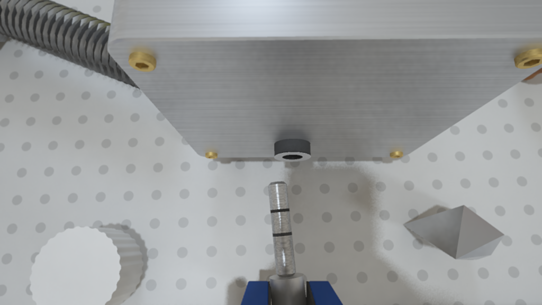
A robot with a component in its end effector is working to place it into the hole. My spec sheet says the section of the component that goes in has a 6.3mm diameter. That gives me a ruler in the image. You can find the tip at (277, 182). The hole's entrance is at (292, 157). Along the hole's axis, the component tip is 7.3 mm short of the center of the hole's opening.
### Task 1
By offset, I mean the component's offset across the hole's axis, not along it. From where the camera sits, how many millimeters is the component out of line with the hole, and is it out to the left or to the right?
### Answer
5.2 mm, to the left
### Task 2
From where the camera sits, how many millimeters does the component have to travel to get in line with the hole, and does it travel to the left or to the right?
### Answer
5.2 mm, to the right
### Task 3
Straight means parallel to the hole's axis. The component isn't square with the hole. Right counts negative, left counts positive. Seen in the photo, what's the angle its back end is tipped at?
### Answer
-5.2°
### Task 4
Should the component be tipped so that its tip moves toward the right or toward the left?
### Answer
Its tip should move toward the right.
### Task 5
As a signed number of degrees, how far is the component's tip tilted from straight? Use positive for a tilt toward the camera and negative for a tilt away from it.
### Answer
+4.4°
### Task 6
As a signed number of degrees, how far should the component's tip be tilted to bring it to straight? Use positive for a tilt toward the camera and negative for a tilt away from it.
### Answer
-4.4°
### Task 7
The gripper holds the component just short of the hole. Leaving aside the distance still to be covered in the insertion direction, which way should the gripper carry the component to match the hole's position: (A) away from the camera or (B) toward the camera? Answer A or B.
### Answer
B
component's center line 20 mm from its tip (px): (283, 243)
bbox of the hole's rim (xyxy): [282, 154, 302, 159]
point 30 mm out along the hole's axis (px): (294, 253)
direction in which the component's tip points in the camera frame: [-0.09, -0.98, 0.19]
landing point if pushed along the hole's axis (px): (277, 161)
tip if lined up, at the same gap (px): (292, 179)
